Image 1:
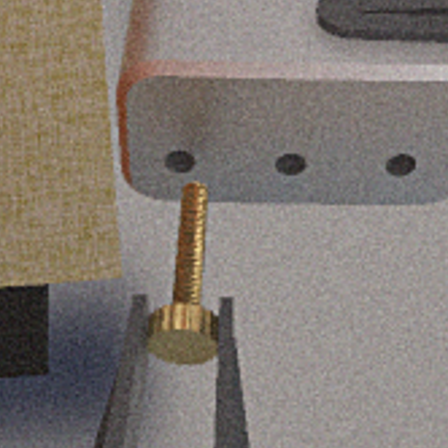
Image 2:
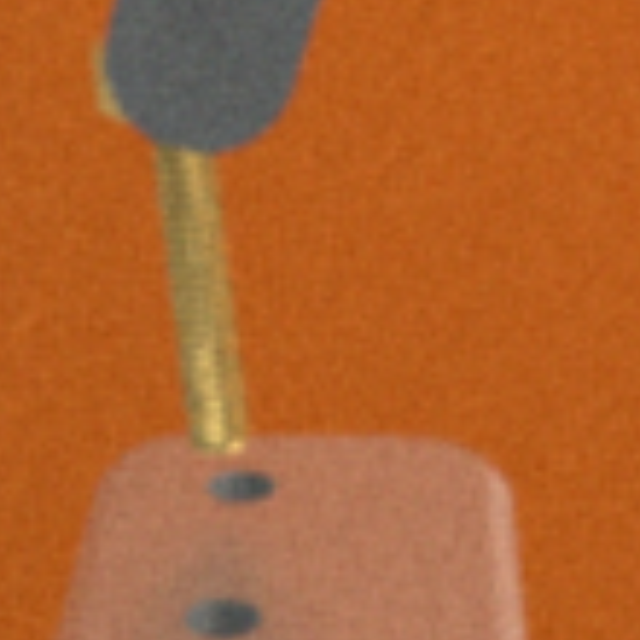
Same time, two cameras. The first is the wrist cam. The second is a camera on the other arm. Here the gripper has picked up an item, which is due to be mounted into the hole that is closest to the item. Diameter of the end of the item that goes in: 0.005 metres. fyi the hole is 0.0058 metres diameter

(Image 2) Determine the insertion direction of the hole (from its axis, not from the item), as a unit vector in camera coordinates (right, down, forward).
[-0.02, 0.96, 0.29]
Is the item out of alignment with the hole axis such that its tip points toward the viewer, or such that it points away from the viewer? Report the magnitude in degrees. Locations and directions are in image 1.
Toward, 6°
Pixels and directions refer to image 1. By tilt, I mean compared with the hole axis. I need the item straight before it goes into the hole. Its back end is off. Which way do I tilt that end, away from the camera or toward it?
Toward the camera.
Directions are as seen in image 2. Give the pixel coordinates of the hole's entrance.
(241, 486)
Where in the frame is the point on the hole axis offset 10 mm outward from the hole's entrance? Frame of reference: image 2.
(239, 378)
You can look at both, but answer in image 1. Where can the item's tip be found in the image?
(195, 189)
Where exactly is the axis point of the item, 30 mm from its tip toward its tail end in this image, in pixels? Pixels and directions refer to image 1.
(184, 327)
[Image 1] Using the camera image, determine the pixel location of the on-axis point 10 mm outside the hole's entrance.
(176, 199)
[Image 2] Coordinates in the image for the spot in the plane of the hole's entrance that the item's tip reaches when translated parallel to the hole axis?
(221, 504)
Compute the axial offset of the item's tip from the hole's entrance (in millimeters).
5.9 mm
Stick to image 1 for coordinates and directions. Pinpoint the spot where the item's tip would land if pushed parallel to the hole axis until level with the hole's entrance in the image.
(196, 168)
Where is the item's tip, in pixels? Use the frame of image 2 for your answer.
(219, 441)
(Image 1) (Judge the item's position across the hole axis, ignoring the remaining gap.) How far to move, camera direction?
1.3 mm toward the camera.
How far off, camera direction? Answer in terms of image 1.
1.3 mm too far from the camera.
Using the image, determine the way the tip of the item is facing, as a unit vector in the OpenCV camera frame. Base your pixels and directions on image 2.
[0.08, 0.96, 0.27]
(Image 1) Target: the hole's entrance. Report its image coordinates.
(179, 161)
